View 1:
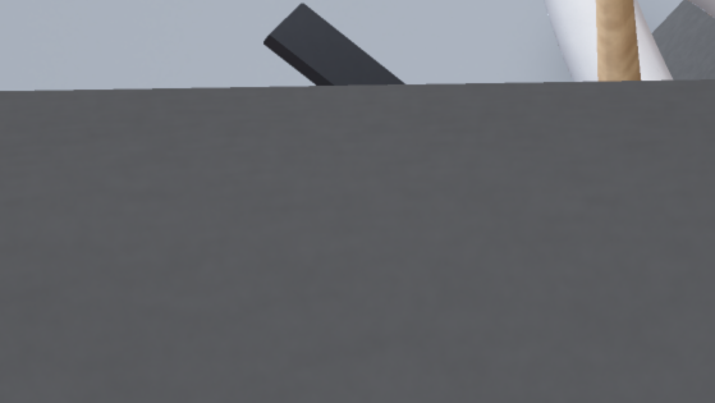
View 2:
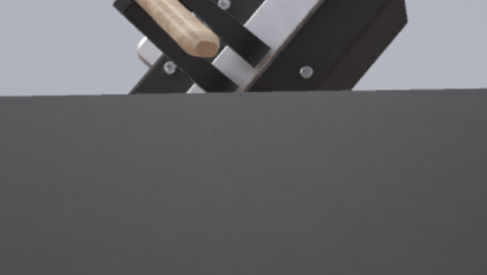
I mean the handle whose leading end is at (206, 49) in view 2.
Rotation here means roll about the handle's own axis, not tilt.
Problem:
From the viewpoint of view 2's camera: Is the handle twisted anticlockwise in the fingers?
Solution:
yes
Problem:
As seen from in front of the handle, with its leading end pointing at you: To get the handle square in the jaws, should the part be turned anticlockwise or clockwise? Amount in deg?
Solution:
clockwise, 28°
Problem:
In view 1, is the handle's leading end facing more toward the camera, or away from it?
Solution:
away
